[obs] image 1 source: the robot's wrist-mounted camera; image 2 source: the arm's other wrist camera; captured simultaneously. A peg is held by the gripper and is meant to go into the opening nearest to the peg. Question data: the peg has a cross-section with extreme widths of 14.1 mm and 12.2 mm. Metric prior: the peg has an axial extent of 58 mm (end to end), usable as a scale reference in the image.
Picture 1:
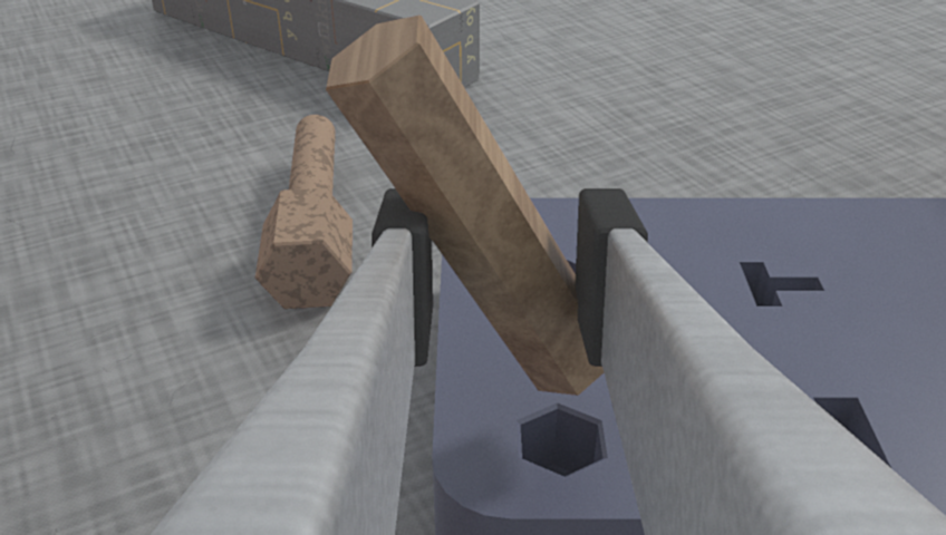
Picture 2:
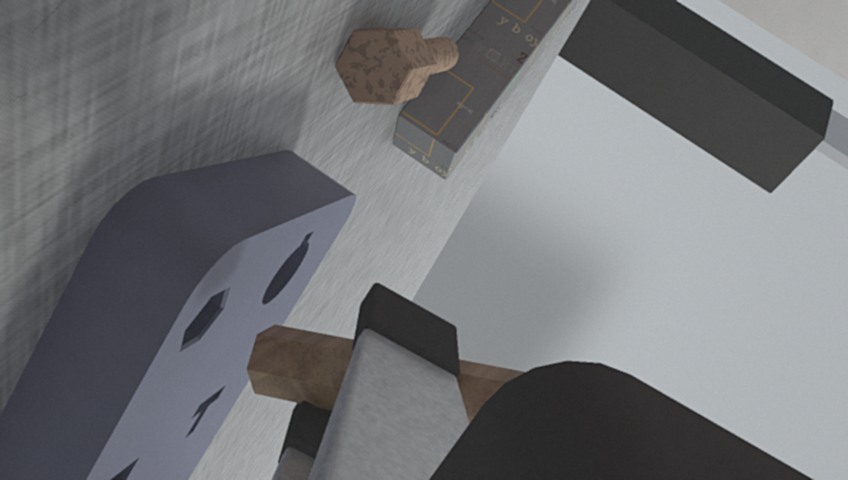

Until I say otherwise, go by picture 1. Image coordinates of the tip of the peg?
(574, 361)
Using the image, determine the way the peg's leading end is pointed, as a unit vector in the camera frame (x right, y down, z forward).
[0.46, 0.67, 0.58]
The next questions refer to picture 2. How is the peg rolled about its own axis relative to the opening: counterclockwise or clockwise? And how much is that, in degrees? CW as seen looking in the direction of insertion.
0 degrees
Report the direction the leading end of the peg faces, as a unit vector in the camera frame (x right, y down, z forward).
[-0.95, -0.14, 0.28]
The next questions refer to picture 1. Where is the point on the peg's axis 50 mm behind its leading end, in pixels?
(407, 104)
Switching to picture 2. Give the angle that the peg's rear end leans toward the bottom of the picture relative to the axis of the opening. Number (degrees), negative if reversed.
-21
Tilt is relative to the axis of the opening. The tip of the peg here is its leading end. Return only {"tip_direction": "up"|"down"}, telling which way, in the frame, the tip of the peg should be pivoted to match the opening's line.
{"tip_direction": "up"}
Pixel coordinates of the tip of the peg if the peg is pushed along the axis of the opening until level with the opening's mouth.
(210, 320)
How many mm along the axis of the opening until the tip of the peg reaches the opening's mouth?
13.2 mm
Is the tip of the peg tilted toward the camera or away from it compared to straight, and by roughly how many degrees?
Away from the camera, 18°
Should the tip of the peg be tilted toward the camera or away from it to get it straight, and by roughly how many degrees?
Toward the camera, 18°
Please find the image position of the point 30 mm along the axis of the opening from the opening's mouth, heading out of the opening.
(330, 409)
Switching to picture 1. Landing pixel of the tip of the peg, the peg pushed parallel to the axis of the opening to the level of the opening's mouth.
(568, 422)
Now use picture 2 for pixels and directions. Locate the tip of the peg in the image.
(263, 358)
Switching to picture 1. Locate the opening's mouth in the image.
(561, 438)
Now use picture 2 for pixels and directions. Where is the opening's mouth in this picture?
(205, 319)
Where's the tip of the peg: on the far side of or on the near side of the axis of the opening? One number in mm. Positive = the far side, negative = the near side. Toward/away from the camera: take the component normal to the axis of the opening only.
3.6
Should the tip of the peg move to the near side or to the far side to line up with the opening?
Near side
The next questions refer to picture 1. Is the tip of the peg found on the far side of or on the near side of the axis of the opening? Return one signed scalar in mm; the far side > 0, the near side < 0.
3.5
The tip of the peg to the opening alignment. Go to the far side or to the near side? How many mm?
Near side, 3.5 mm
